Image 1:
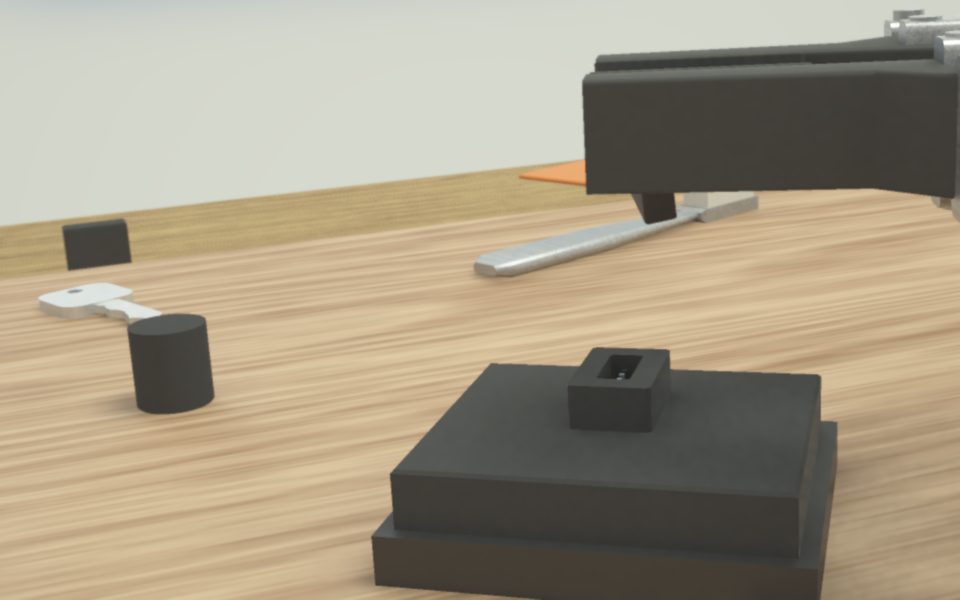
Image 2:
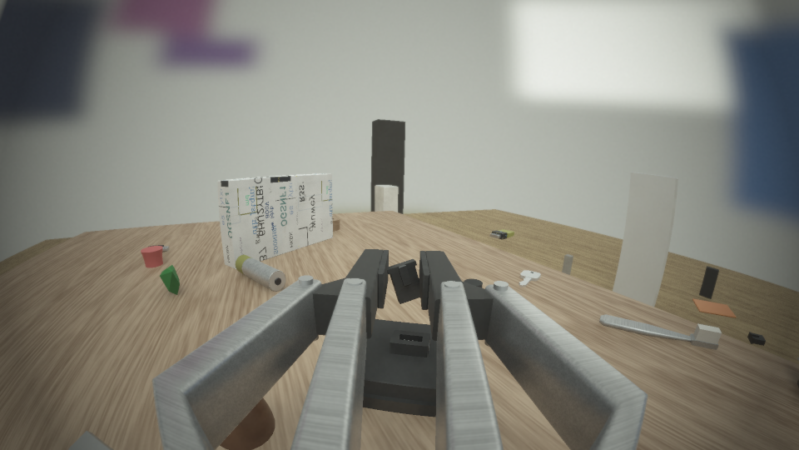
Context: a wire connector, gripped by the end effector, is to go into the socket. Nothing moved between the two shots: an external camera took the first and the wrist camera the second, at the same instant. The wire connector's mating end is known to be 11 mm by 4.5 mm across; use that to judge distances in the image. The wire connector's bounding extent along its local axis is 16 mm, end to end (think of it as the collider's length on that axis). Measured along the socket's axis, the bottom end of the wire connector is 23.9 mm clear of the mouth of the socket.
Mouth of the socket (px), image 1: [620, 366]
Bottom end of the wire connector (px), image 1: [652, 205]
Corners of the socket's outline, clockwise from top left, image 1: [611, 354], [643, 355], [629, 379], [595, 378]
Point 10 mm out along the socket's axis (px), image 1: [617, 300]
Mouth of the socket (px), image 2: [410, 337]
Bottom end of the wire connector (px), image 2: [410, 298]
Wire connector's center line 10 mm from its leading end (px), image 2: [404, 277]
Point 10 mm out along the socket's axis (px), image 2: [411, 320]
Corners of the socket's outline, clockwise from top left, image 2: [399, 334], [422, 336], [421, 341], [398, 339]
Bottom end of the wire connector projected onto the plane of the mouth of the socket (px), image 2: [408, 344]
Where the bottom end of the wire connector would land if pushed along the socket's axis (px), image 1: [657, 368]
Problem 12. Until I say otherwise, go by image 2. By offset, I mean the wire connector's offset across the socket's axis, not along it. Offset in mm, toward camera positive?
5.4 mm
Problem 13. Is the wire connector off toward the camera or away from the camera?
toward the camera
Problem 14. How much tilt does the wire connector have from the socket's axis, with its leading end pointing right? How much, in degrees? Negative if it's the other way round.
18
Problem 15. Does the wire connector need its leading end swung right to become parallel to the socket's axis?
No
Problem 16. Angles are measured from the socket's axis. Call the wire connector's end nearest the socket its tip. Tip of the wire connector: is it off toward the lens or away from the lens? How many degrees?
Toward the lens, 4°
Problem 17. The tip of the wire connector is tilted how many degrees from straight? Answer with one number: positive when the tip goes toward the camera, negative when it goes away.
+4°
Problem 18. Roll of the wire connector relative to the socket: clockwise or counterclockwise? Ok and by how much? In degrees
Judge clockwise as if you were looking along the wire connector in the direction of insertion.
22 deg counterclockwise
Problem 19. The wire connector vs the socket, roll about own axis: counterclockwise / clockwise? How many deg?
22 deg counterclockwise
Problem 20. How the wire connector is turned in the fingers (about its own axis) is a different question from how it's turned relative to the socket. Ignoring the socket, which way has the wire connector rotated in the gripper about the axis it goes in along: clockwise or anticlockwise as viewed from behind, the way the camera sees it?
anticlockwise
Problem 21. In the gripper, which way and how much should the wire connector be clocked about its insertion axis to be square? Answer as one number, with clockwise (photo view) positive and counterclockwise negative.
12°
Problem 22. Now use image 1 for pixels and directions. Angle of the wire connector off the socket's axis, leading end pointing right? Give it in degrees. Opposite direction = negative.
5
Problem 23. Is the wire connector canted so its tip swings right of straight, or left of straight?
Right
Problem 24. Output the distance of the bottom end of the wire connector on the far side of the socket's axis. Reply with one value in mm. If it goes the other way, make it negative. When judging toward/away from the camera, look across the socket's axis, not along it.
-1.1
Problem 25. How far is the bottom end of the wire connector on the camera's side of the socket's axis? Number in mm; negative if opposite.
1.1
